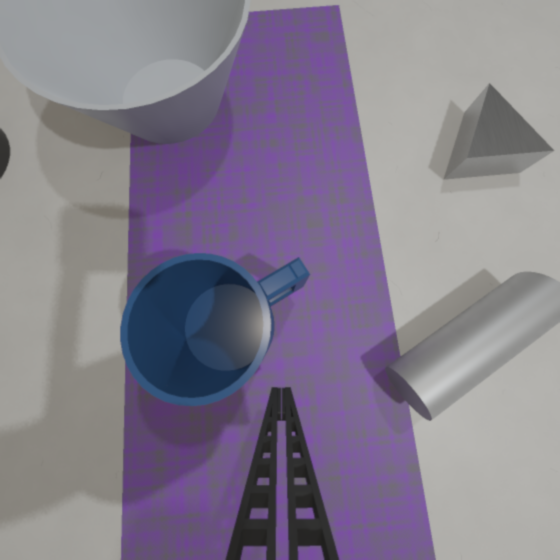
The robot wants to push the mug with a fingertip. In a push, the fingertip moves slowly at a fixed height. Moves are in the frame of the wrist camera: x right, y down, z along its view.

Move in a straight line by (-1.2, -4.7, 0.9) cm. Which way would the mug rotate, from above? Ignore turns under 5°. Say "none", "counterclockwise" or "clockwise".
counterclockwise

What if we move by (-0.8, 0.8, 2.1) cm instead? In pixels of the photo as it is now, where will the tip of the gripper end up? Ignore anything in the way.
(269, 388)
